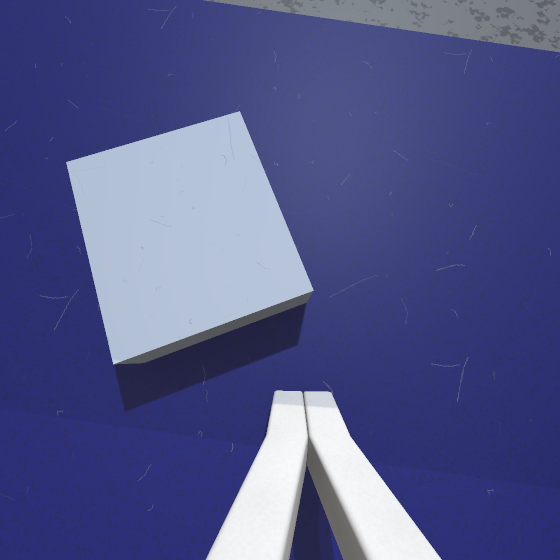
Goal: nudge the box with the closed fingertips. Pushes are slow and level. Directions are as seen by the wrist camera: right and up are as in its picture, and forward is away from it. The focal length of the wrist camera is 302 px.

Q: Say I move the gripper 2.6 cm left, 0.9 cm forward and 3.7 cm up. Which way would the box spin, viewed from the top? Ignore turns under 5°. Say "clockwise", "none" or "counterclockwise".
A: none

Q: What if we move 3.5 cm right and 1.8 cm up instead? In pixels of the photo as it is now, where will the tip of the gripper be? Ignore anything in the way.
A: (404, 354)
